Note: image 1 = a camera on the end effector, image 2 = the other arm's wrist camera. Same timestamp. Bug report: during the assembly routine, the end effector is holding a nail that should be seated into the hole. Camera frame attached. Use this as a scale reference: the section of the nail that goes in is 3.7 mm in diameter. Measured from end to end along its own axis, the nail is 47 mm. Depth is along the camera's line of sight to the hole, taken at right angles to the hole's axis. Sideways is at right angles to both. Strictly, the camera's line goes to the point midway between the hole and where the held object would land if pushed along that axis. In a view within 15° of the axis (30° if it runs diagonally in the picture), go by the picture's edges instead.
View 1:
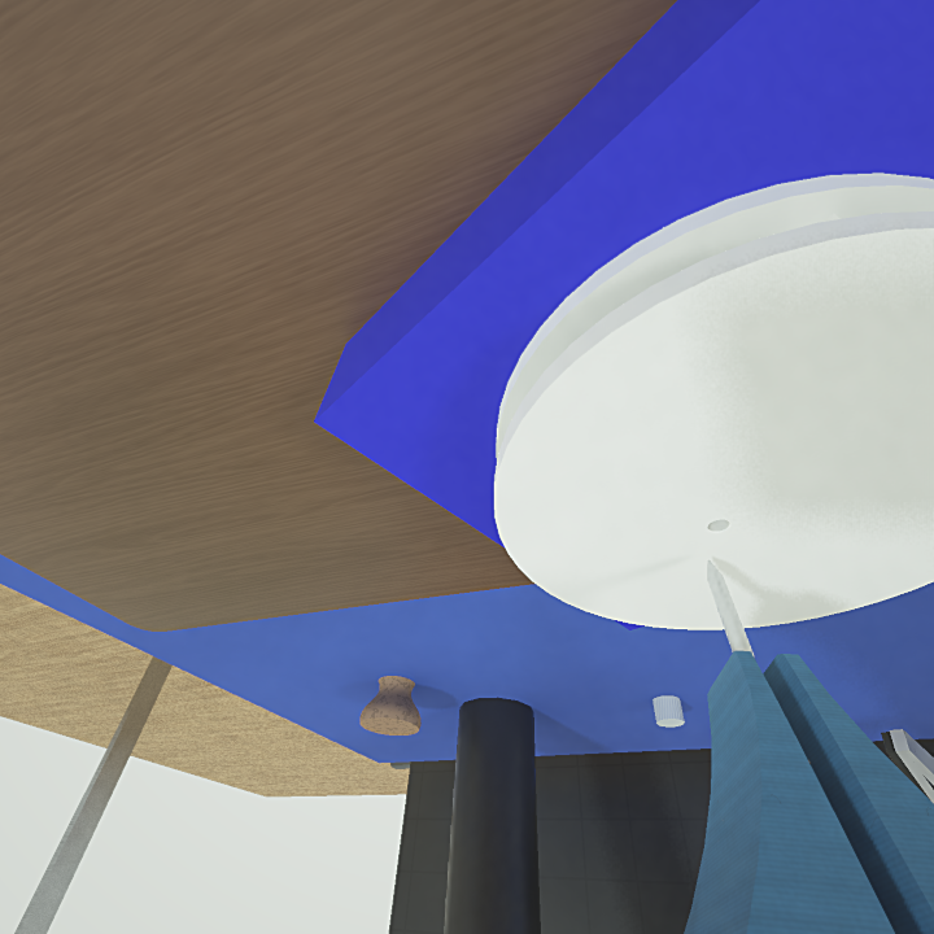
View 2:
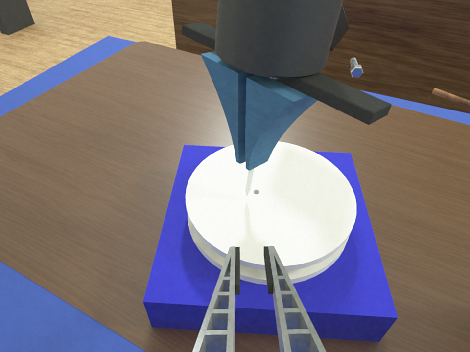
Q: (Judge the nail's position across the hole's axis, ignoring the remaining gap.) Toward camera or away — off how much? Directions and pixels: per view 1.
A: 9.1 mm away from the camera.

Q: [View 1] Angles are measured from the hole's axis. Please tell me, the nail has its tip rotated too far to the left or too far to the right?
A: Too far to the left.

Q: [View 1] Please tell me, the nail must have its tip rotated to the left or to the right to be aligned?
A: To the right.

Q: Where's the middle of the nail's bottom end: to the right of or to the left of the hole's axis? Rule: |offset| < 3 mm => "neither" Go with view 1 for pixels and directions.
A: left

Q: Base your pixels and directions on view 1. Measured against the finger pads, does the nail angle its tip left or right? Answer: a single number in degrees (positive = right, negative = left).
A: 0

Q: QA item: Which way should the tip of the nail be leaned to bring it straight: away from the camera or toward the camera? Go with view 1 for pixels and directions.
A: The tip should be leaned 7° toward the camera.

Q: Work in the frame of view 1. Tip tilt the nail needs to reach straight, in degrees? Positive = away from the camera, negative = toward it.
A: -7°

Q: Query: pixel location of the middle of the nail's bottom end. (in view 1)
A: [708, 560]

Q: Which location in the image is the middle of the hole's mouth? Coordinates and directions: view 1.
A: [718, 526]

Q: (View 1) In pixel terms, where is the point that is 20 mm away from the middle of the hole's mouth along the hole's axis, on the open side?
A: [744, 603]

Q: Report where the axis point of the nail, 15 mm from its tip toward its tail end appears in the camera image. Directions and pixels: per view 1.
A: [727, 612]

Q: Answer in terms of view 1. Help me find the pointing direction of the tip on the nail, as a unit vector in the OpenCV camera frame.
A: [0.08, -0.65, 0.76]

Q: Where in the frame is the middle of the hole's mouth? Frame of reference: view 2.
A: [256, 191]

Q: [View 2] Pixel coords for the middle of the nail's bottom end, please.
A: [246, 196]

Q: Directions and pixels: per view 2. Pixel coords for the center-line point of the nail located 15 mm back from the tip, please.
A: [249, 179]

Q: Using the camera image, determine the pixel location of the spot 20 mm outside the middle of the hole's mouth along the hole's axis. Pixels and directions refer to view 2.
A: [258, 171]

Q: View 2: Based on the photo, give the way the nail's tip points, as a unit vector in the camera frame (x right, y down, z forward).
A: [-0.11, 0.79, 0.61]

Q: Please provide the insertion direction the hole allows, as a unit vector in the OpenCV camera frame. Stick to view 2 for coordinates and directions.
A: [-0.02, 0.72, 0.69]

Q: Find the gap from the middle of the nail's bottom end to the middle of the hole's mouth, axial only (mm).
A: 2.8

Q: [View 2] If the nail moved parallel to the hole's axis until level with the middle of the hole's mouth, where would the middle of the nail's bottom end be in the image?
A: [246, 199]

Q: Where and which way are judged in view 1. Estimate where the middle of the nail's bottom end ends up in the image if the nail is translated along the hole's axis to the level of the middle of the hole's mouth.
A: [705, 551]

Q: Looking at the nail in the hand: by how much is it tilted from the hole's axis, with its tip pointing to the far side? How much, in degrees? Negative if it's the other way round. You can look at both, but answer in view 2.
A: -6

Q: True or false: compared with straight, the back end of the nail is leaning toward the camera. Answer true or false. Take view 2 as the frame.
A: false

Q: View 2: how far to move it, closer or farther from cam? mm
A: farther, 7.7 mm

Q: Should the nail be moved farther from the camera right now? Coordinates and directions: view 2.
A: Yes
